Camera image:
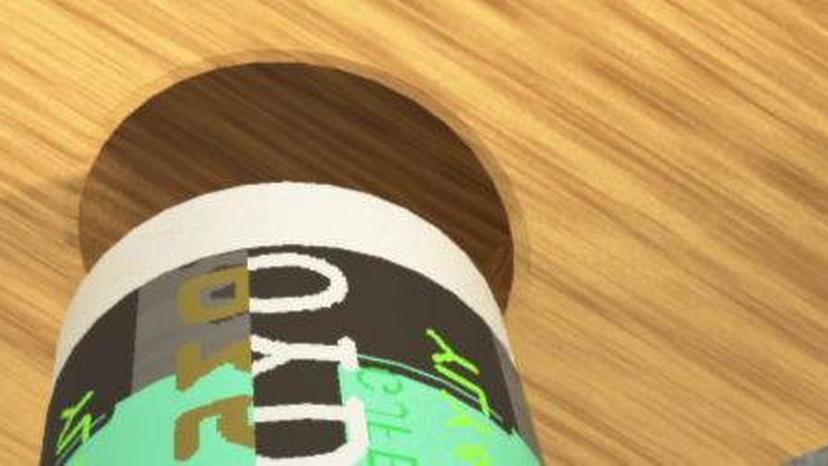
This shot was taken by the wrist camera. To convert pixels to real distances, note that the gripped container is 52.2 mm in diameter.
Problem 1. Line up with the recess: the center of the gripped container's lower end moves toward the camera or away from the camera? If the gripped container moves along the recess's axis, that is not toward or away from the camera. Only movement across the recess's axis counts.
toward

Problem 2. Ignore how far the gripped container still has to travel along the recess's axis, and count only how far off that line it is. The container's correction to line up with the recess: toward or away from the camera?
Toward
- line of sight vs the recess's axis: 37 degrees
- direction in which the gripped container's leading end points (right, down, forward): [-0.01, -0.41, 0.91]
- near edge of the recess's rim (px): x=326, y=70
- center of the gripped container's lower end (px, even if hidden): x=280, y=361
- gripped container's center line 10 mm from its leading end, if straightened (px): x=269, y=421
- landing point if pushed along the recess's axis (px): x=291, y=306
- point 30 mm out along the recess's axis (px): x=255, y=433

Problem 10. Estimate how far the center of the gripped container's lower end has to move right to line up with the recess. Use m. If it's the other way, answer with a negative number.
-0.001

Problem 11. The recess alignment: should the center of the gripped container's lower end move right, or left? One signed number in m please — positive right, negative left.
-0.001
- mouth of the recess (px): x=290, y=259
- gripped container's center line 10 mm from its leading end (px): x=285, y=422

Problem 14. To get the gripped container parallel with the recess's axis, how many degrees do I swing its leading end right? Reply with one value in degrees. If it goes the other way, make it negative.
10

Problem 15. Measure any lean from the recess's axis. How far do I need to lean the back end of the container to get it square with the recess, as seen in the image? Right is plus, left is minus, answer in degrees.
-10°

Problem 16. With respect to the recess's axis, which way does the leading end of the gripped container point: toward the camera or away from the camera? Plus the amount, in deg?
away, 1 degree
